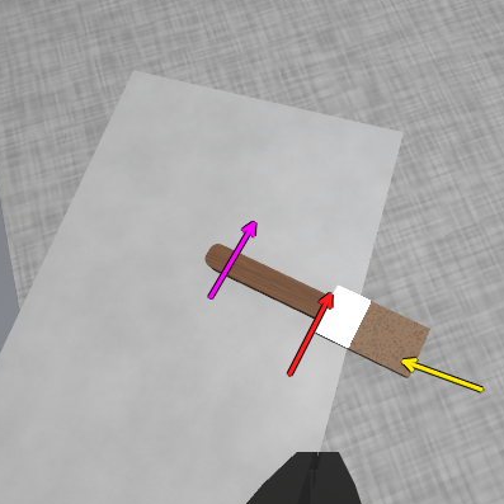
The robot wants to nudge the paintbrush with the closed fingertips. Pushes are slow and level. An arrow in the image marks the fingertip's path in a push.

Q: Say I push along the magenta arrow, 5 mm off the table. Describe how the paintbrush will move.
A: It slides, and turns clockwise by about 25° (seen from above).
